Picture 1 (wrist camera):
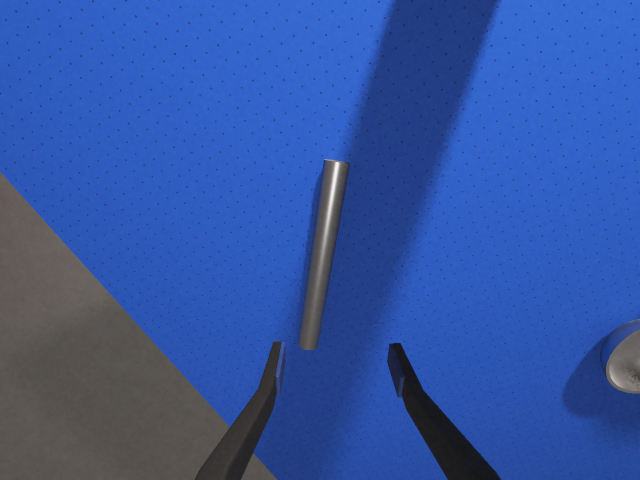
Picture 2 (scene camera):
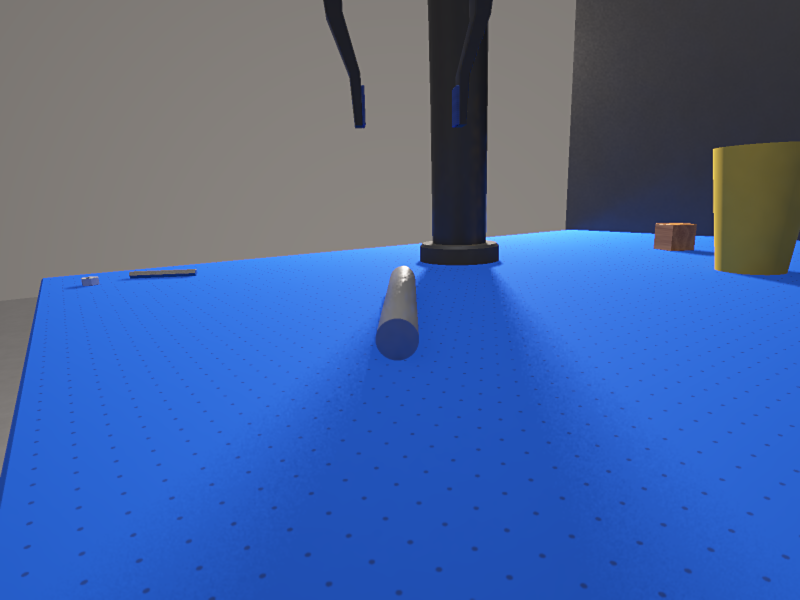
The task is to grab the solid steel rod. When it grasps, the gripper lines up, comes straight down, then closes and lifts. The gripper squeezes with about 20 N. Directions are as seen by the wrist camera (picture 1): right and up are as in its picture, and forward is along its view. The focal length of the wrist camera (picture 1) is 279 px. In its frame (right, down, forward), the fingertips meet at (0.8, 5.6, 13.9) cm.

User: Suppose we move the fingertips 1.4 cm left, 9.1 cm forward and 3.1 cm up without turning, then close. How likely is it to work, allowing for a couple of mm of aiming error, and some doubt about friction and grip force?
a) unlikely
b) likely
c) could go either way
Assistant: a

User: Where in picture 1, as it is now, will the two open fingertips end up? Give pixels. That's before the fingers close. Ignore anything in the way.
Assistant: (282, 269) and (344, 270)

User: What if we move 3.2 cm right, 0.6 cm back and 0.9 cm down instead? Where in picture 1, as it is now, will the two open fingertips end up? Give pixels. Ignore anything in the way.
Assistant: (352, 373) and (458, 375)

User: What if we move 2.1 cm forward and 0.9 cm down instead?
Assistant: (290, 352) and (378, 353)

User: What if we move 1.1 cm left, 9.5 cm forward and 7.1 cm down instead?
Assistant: (286, 390) and (346, 391)

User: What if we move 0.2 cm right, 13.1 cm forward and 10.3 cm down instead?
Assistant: (304, 403) and (357, 403)

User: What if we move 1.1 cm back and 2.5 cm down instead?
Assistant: (282, 417) and (394, 418)

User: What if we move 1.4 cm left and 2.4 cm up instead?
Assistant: (258, 303) and (360, 304)

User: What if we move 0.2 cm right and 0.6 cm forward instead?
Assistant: (291, 346) and (390, 348)

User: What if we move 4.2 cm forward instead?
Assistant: (294, 325) and (373, 326)
